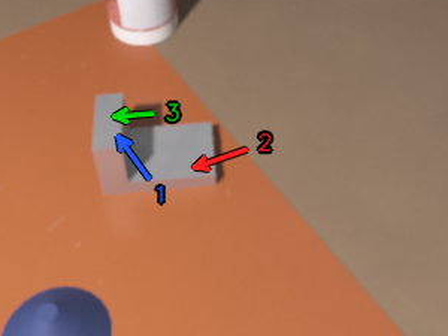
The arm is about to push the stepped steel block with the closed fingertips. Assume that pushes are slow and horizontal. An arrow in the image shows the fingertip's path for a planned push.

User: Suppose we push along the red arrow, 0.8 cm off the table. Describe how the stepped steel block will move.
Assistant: It slides, and turns clockwise by about 5° (seen from above).
